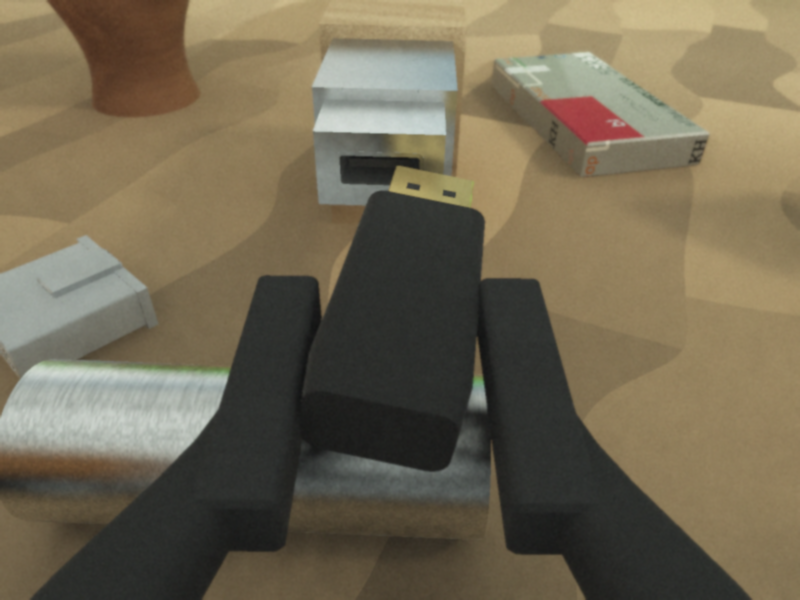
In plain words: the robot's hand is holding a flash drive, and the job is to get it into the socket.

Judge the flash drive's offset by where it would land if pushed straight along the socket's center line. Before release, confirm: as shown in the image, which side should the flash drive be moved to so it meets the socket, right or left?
Left
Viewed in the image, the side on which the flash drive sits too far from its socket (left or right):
Right
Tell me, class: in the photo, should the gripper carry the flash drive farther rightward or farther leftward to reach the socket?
It should carry it farther leftward.
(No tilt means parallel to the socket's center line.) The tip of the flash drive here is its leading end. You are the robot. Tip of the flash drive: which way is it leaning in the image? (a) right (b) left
a
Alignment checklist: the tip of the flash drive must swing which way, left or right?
left
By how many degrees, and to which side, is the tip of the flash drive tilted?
6° to the right
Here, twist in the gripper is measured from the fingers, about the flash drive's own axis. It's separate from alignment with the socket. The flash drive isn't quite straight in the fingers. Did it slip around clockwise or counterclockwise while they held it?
It slipped around clockwise, 8 degrees.
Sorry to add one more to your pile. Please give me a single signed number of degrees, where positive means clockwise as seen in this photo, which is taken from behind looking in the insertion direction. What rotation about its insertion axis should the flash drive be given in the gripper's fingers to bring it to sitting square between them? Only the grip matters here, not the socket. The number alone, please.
-8
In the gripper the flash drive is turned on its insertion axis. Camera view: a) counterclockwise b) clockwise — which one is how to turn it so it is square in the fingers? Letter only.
a
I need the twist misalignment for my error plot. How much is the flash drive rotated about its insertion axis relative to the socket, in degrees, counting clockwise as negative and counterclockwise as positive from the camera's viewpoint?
-8°
